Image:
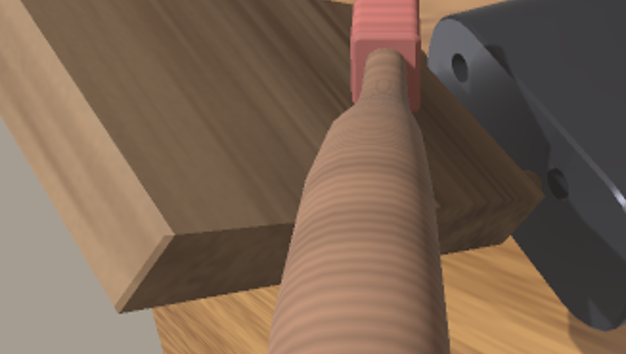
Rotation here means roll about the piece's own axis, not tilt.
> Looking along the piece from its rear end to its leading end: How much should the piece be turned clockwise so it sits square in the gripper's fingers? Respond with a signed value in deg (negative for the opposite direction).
-24
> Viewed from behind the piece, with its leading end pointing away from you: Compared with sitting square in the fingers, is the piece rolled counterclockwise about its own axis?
No
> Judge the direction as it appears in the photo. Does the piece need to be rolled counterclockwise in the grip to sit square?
Yes
